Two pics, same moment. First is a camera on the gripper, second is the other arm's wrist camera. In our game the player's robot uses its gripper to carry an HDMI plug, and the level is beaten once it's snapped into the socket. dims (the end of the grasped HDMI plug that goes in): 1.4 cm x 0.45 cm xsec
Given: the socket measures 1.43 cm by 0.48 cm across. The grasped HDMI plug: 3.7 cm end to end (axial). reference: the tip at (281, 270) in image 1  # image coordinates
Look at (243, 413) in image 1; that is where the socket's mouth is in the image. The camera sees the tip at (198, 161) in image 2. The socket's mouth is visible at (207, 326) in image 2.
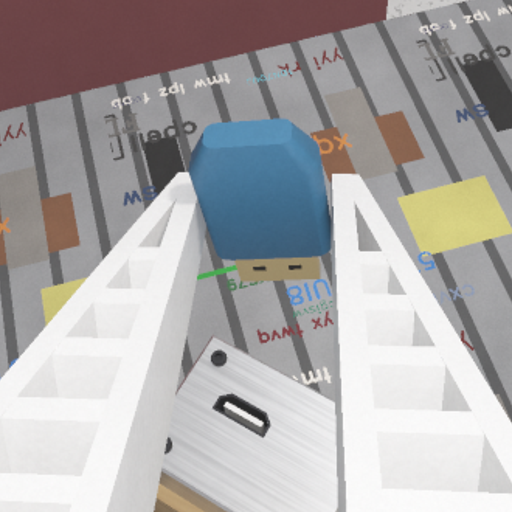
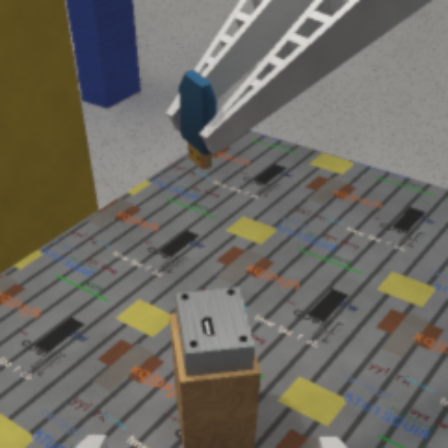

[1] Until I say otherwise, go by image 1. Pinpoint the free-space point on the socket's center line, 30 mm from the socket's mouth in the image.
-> (236, 368)
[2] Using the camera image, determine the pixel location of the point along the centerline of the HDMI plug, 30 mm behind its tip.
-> (254, 163)
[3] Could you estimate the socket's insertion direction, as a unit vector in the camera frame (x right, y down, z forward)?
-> [0.06, 0.58, 0.81]
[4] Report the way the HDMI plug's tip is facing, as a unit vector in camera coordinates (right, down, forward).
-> [0.17, 0.64, 0.75]
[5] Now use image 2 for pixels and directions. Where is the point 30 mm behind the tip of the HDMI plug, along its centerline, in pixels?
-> (197, 95)
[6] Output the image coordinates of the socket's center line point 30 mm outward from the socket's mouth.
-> (207, 281)
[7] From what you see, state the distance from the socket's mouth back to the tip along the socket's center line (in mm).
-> 87 mm
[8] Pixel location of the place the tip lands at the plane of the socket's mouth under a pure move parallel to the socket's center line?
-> (201, 312)
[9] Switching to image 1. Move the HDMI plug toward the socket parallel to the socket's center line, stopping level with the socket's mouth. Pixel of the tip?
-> (287, 431)
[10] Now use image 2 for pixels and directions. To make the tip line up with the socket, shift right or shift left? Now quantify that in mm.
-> Right, 3 mm
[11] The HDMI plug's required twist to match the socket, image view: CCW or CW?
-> CW
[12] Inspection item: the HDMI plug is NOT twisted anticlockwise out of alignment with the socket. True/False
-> False
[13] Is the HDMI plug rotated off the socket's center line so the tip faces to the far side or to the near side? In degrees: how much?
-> Far side, 8°
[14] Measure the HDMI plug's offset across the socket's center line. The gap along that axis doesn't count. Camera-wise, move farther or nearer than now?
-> Nearer
